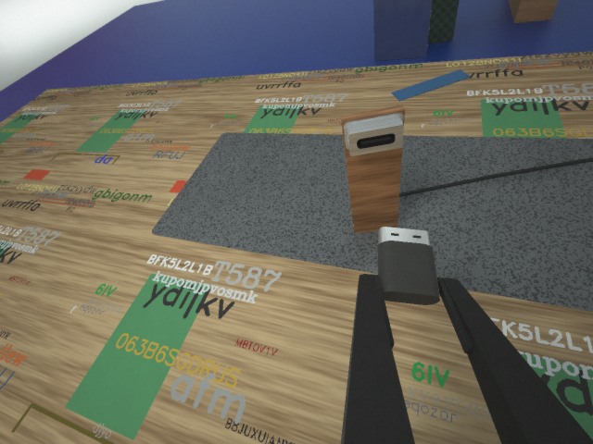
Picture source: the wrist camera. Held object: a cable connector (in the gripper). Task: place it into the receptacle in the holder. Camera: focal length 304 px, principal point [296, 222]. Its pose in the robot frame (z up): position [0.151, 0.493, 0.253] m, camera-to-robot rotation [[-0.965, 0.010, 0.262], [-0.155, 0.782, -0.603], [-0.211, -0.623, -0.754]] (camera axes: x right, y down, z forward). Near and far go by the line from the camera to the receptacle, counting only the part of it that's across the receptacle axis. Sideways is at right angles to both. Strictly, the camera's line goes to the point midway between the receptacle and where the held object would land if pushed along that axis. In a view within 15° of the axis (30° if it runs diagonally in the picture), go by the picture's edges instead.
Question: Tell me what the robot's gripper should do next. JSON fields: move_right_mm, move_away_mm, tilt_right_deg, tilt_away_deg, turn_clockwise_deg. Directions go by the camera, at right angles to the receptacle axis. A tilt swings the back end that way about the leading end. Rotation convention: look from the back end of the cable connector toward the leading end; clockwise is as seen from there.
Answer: {"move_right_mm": -0.8, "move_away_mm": -2.1, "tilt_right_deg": 8, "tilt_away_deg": -2, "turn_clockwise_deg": -13}
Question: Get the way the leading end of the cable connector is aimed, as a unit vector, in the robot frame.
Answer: [0.03, -1.00, 0.07]
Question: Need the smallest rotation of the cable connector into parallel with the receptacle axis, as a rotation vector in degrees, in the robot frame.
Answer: [4, 1, 8]
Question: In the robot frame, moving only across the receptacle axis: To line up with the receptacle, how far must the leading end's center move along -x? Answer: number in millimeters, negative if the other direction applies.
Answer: -1.2
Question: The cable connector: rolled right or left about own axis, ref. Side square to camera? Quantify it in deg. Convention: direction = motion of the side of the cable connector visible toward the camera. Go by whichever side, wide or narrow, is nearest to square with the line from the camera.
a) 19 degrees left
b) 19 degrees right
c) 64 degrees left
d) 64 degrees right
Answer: b
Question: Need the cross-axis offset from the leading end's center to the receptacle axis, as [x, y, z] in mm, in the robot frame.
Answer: [1.2, 0.2, 1.9]
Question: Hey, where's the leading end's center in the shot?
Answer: [402, 232]
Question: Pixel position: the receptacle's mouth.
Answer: [375, 141]
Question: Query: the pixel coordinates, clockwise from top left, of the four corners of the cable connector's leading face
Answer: [380, 225], [429, 230], [424, 238], [377, 233]
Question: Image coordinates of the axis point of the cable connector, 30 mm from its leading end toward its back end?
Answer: [407, 285]
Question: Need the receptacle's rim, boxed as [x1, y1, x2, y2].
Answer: [356, 132, 395, 149]
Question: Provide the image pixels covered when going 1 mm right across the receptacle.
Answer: 1.5
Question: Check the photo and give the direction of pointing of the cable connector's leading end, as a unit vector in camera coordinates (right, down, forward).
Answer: [0.12, -0.82, 0.56]
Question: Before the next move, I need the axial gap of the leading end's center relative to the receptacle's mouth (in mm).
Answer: 77.6 mm
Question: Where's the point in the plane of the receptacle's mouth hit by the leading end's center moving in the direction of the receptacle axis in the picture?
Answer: [377, 143]
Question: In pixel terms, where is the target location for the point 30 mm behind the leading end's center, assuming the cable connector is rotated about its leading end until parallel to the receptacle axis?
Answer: [417, 283]
